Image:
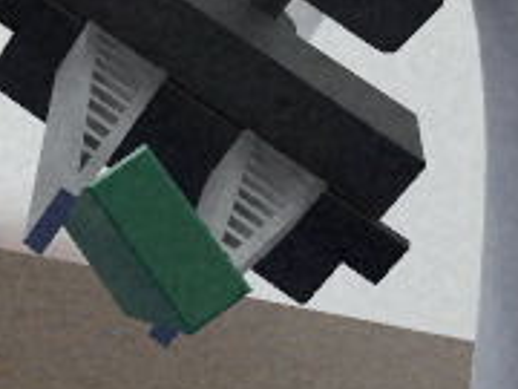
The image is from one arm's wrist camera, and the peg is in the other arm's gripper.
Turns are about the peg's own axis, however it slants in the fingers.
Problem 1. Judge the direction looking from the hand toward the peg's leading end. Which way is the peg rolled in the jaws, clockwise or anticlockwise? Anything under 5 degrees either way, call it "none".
Anticlockwise

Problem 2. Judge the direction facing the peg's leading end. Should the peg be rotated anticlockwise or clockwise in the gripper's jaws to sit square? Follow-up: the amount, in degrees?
19.4 degrees anticlockwise

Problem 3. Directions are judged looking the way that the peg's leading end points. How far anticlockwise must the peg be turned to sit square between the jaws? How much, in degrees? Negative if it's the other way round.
-19.4
